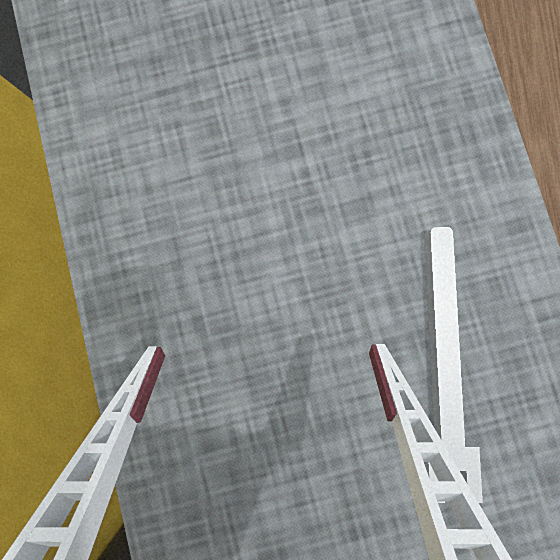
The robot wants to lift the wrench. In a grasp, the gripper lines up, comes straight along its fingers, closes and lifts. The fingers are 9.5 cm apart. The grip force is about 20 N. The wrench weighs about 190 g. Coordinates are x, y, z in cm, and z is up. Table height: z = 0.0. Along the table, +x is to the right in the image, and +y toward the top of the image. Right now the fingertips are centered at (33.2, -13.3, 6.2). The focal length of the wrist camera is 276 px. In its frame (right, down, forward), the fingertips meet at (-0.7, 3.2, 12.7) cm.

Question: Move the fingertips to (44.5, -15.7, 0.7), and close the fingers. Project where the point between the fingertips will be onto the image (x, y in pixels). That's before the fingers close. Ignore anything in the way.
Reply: (448, 371)

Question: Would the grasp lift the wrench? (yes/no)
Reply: yes
